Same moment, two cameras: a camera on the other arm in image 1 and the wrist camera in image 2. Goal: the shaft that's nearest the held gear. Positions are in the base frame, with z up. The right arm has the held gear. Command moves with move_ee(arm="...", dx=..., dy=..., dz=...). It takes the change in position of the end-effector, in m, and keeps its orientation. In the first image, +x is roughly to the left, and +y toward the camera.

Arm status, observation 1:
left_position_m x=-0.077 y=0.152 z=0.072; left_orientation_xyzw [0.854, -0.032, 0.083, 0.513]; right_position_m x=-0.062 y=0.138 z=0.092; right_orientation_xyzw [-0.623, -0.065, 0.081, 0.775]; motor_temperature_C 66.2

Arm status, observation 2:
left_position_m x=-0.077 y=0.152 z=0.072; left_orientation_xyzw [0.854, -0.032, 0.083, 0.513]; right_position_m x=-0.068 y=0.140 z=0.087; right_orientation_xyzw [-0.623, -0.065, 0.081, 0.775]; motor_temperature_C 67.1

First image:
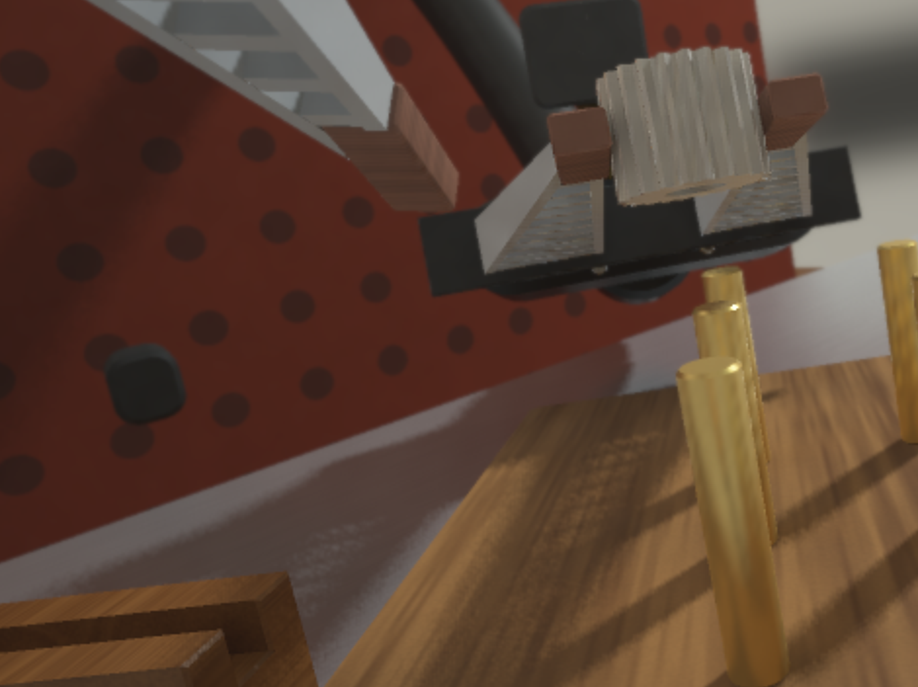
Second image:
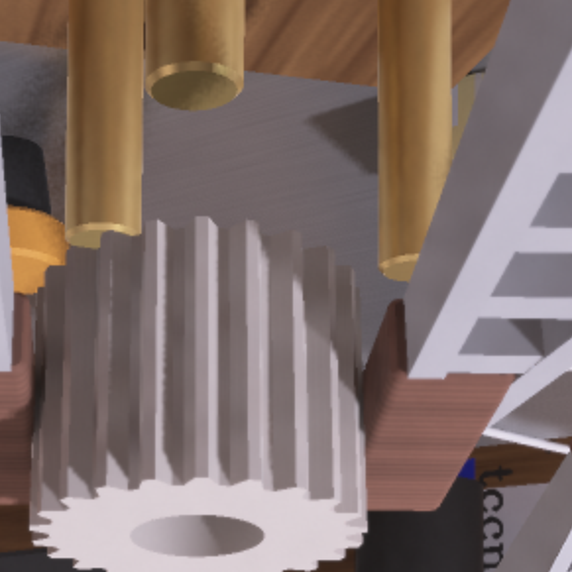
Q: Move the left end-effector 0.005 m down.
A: move_ee(arm="left", dx=0.000, dy=0.000, dz=-0.005)
